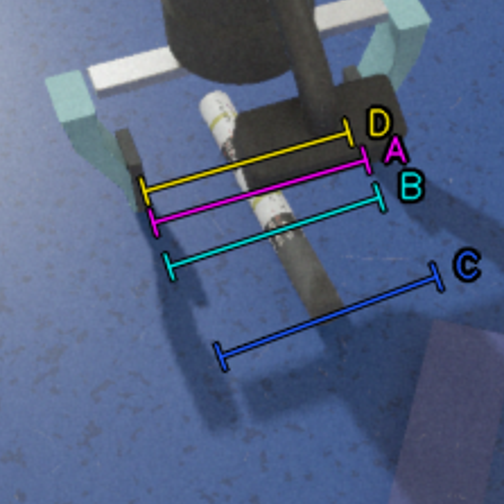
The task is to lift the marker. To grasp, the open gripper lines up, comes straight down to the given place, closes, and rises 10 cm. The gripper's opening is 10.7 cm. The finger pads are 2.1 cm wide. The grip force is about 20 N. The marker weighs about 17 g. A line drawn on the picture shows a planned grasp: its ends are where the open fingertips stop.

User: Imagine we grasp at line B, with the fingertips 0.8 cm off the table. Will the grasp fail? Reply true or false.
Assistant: false
